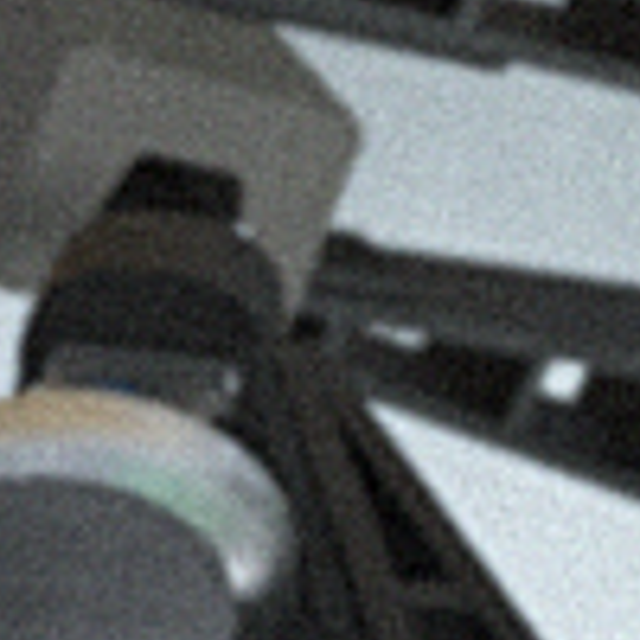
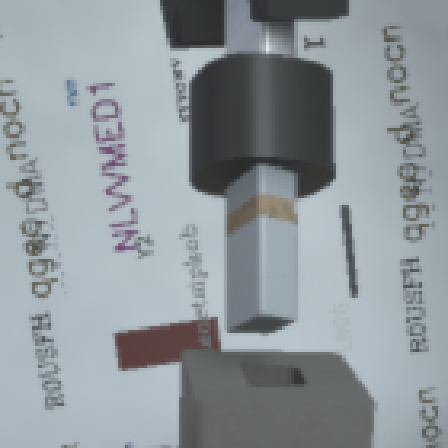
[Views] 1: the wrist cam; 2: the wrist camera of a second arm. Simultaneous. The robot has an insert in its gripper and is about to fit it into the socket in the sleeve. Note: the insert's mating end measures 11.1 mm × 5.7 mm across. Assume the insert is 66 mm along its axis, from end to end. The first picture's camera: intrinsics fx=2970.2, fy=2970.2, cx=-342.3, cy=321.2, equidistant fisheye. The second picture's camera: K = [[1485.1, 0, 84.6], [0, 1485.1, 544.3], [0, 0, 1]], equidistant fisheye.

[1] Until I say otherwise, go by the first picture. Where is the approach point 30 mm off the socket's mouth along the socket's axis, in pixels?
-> (302, 381)

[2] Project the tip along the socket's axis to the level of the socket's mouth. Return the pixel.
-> (169, 220)

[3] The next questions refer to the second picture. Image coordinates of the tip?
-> (263, 325)

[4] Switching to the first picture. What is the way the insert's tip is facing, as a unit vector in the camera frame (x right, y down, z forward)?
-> [0.27, -0.31, 0.91]

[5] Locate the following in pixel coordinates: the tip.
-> (192, 253)

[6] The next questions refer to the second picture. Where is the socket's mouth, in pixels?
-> (273, 375)

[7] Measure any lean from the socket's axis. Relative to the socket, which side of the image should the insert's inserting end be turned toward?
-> Left

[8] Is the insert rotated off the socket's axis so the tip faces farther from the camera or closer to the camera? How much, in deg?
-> 25 deg closer

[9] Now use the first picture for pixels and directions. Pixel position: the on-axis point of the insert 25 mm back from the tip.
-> (153, 358)

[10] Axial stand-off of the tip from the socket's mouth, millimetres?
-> 6.1 mm

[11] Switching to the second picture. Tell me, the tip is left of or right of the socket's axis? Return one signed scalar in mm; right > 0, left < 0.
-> -1.5

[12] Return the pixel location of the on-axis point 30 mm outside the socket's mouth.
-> (284, 125)

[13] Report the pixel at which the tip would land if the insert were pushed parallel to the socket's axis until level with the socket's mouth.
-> (261, 374)

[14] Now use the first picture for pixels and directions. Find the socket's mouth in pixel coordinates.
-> (177, 204)

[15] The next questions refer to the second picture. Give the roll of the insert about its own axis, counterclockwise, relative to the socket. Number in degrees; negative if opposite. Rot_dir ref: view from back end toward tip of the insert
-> 16

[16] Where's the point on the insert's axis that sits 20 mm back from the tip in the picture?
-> (262, 166)

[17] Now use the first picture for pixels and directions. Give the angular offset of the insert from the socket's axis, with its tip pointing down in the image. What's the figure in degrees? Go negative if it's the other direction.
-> 7

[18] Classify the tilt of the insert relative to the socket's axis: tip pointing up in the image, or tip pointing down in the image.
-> down

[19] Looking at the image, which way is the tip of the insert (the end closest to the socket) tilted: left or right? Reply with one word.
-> right
